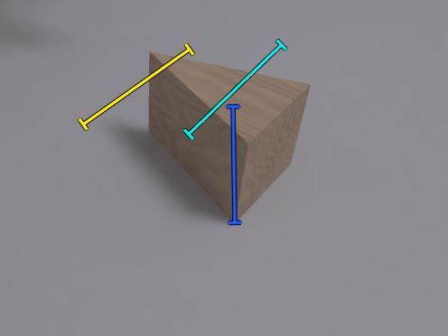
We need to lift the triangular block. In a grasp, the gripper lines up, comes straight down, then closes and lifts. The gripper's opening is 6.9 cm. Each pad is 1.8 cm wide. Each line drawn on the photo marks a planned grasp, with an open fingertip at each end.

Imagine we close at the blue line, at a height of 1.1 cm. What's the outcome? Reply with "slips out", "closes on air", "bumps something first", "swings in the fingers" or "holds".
holds
